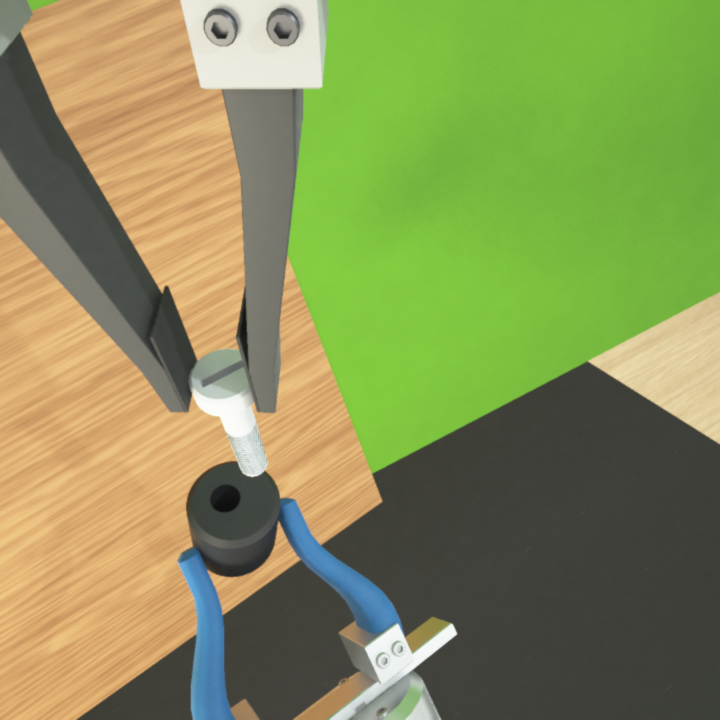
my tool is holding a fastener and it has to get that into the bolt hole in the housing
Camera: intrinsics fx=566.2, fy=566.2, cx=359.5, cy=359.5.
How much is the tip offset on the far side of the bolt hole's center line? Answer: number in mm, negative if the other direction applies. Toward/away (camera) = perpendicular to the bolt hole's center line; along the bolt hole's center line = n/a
1.7

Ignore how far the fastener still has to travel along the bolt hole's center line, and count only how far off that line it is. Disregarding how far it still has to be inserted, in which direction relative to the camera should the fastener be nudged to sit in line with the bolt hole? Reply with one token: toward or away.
toward

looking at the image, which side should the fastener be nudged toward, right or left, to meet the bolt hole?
left
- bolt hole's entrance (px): (225, 498)
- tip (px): (253, 464)
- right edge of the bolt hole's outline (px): (240, 497)
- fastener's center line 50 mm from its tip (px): (226, 384)
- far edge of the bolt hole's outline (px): (225, 484)
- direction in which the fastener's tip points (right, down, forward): [0.00, 0.60, 0.80]
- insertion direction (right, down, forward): [-0.16, 0.60, 0.78]

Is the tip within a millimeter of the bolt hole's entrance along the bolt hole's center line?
no
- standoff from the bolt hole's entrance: 24.5 mm
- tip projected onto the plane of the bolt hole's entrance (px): (252, 492)
